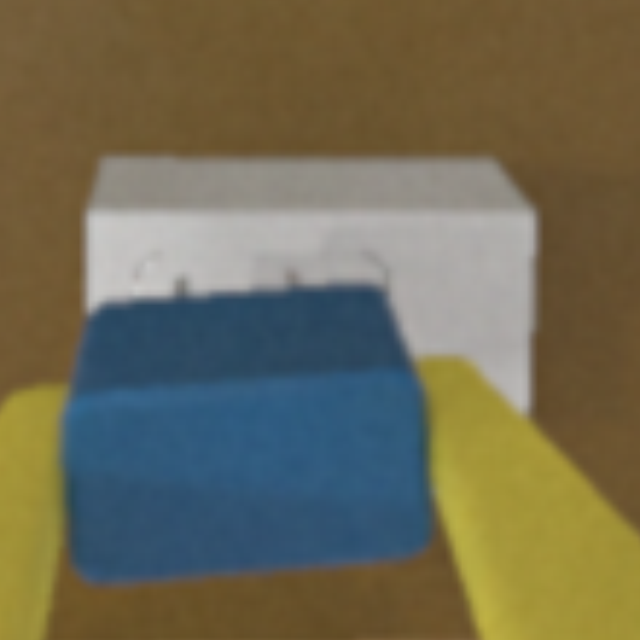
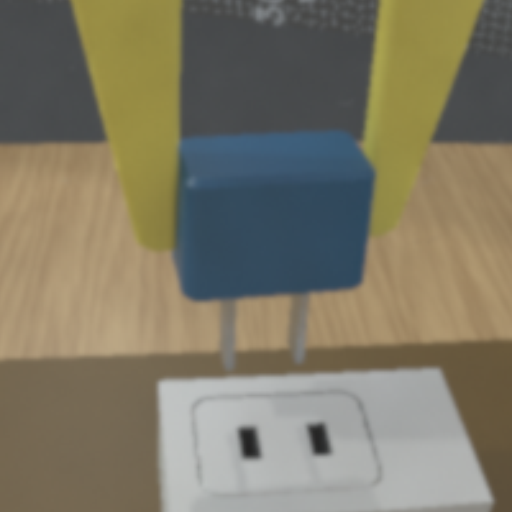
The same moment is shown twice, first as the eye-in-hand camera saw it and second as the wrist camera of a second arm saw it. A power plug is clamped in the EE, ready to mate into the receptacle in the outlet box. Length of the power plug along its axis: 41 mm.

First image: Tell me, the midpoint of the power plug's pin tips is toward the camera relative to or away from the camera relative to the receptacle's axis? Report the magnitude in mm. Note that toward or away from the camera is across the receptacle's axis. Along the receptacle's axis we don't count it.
Toward, 11.5 mm

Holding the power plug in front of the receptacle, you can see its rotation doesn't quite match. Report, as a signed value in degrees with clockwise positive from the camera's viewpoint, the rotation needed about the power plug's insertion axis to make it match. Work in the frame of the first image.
+4 degrees

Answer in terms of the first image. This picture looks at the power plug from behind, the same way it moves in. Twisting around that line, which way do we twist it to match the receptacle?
Clockwise.

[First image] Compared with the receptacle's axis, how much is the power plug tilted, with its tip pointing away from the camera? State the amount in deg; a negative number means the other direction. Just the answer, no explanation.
1
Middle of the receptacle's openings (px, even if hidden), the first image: (260, 353)
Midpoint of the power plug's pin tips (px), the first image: (237, 299)
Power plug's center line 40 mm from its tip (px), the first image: (249, 479)
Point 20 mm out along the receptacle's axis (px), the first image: (268, 434)
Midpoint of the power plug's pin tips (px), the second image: (260, 357)
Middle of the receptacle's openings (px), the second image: (284, 440)
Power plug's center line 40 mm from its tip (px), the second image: (273, 157)
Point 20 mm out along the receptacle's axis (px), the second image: (293, 354)
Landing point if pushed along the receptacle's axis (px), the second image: (257, 400)
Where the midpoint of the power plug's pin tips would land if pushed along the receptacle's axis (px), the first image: (235, 265)
